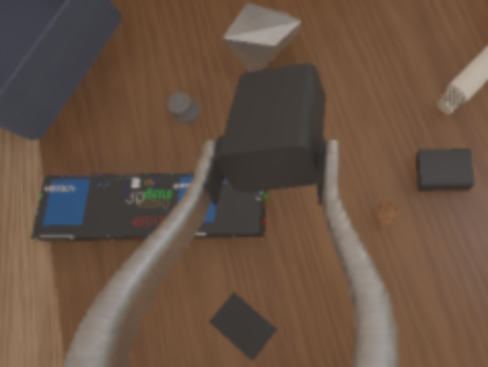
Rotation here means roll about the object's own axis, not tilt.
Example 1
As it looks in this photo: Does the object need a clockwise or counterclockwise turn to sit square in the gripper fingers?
clockwise
